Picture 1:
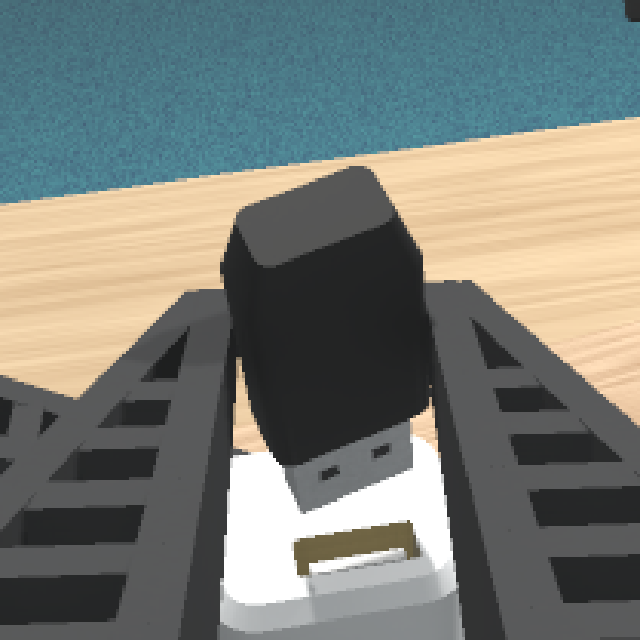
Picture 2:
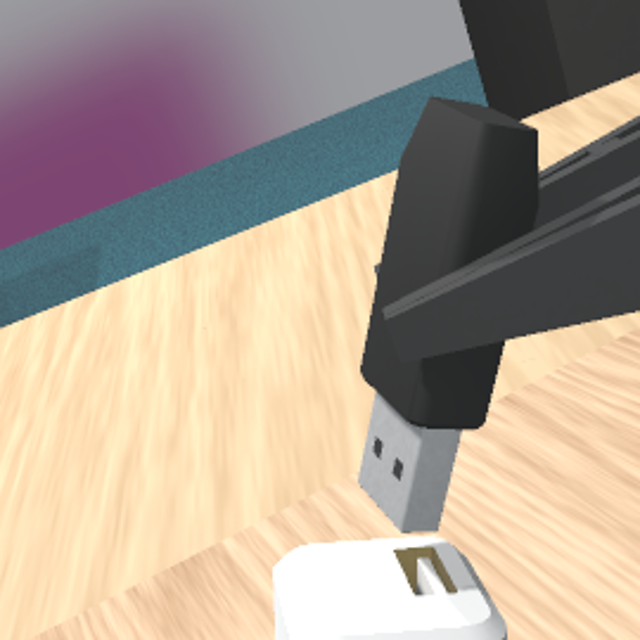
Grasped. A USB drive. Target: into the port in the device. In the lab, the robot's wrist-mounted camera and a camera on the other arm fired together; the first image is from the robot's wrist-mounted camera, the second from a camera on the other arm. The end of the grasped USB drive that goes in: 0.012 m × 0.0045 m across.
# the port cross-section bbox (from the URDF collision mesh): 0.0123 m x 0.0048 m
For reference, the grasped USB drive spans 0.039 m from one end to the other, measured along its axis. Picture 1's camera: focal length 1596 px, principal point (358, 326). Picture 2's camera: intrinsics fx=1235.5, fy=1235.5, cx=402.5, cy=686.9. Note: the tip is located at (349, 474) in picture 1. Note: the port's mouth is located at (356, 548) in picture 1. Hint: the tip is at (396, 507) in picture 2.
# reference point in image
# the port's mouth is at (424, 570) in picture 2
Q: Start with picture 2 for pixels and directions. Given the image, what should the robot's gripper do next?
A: Swing the USB drive's rear end 10.6° left, pivoting on its tip. Turn it 12.9° clockwise, as seen from its rear end. Move the USB drive 3 mm right. Then push it straight in.
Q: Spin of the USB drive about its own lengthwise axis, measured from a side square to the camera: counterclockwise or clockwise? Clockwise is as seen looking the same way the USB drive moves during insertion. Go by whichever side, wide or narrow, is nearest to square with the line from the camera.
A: Counterclockwise
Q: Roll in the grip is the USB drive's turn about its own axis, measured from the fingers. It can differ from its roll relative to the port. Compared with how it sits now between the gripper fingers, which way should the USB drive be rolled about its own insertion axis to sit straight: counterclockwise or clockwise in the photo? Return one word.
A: clockwise
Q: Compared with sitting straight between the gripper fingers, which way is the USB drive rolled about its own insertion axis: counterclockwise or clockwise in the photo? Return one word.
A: counterclockwise
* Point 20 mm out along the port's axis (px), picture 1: (346, 410)
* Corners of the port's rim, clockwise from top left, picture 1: (291, 540), (411, 519), (421, 557), (298, 578)
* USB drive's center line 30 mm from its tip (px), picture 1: (324, 288)
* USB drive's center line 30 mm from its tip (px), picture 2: (459, 220)
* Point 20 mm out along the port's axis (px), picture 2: (429, 392)
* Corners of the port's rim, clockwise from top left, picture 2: (392, 549), (433, 546), (459, 593), (414, 596)
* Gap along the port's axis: 7 mm
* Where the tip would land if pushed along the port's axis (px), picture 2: (395, 571)
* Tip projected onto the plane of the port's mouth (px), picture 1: (353, 523)
